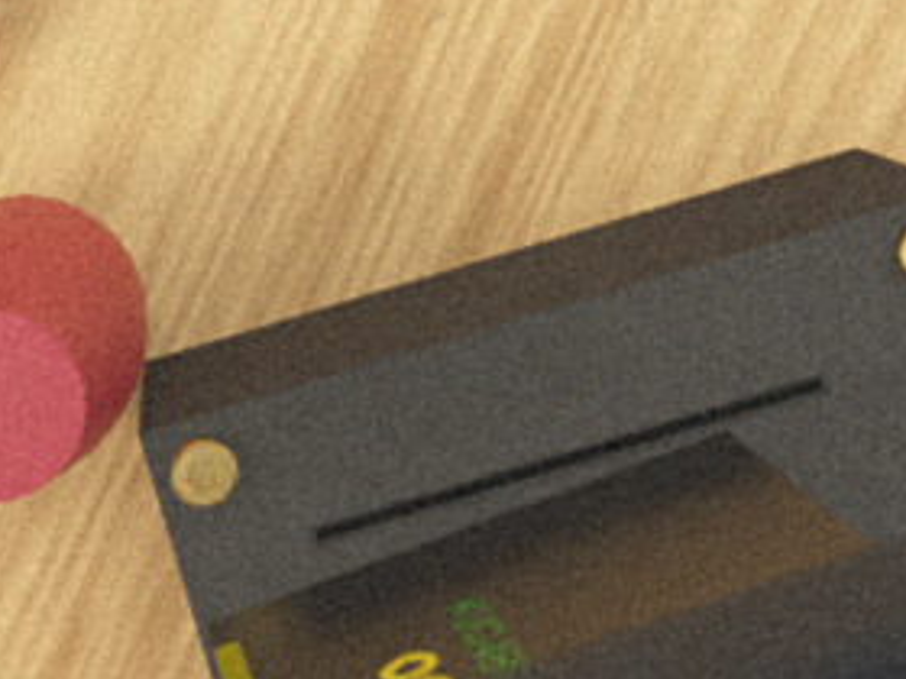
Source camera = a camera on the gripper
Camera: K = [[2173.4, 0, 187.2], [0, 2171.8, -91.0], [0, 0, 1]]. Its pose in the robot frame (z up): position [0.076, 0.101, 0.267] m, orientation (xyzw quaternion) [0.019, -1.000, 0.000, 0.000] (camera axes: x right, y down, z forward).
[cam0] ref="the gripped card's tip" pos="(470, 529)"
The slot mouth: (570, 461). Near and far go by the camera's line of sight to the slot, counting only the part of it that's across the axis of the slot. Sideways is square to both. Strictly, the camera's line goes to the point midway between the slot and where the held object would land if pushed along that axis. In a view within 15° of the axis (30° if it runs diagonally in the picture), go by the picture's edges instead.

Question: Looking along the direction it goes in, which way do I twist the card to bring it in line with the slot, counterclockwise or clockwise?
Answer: Twist it 2° clockwise.
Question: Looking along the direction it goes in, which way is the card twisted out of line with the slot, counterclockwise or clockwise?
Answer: It's twisted 2° counterclockwise out of line.
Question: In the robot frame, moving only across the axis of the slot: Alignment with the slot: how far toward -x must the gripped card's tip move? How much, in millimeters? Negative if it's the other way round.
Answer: +11.8
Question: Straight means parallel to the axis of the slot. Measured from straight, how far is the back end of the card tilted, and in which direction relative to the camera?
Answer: 4°, away from the camera
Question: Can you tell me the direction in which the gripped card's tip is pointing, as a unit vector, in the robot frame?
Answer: [0.10, -0.03, -0.99]
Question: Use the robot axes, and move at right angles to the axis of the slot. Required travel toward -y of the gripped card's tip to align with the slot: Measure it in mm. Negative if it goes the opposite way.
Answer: +3.7
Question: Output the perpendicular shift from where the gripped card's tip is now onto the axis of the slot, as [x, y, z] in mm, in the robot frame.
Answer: [-11.8, -3.7, 0.0]
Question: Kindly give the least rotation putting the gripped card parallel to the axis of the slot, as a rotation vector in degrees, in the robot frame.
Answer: [2, 6, 0]
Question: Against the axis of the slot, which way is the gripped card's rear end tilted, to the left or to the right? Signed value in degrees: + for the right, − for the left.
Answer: +4
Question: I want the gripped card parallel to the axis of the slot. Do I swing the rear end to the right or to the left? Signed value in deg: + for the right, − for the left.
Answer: -4
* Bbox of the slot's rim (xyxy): [323, 380, 816, 541]
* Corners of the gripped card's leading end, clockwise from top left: (220, 618), (713, 433), (716, 442), (223, 627)
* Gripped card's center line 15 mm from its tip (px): (508, 582)
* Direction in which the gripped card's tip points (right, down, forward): [-0.10, -0.03, 0.99]
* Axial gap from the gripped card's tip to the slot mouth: 13.2 mm
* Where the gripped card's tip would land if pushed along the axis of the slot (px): (453, 492)
